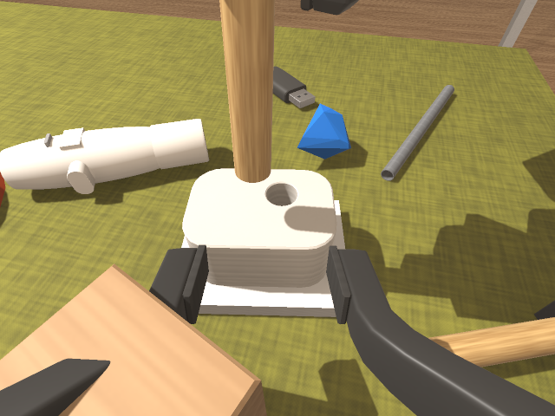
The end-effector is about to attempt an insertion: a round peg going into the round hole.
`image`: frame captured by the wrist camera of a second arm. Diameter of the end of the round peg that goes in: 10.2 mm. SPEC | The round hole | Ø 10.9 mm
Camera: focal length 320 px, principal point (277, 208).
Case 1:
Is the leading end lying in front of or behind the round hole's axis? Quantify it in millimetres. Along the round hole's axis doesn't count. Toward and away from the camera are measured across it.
In front, 8.6 mm
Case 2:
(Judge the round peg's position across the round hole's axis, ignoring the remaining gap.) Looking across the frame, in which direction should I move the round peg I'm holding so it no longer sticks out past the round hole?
To the right.
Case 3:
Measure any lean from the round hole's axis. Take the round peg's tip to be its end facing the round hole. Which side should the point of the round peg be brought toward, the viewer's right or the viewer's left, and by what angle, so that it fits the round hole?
The viewer's right, 2°
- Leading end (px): (252, 170)
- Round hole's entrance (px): (281, 193)
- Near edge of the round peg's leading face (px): (252, 182)
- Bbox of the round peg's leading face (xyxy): [234, 158, 270, 182]
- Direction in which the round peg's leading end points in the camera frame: [-0.03, 0.66, 0.75]
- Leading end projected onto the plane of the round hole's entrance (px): (256, 213)
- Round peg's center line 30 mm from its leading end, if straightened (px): (244, 64)
